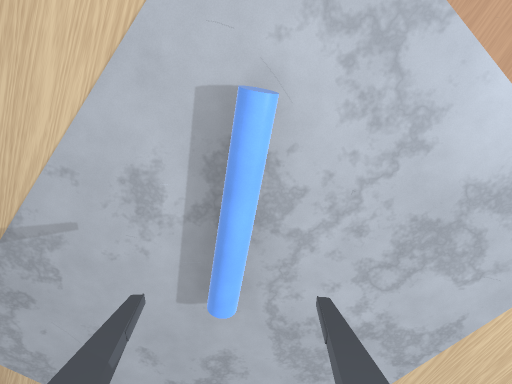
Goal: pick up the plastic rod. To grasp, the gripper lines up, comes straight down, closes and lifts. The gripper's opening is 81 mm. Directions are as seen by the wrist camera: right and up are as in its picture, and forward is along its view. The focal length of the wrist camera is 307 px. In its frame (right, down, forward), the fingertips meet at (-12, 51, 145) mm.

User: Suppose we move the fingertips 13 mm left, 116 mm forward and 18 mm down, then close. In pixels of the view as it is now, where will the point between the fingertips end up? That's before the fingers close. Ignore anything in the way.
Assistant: (227, 272)

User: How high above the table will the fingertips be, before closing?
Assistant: 11 mm

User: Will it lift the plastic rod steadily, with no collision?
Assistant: Yes.

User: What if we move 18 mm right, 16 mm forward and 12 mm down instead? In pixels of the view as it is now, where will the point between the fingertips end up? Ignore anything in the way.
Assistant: (266, 311)

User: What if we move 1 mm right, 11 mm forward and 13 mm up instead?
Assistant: (235, 266)

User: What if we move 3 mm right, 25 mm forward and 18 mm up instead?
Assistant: (240, 251)

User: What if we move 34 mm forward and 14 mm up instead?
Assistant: (235, 254)

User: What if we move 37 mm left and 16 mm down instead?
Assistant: (152, 333)

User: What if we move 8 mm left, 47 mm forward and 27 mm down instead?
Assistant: (224, 315)

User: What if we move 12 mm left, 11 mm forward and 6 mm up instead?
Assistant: (209, 279)

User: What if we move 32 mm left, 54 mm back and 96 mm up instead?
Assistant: (108, 40)
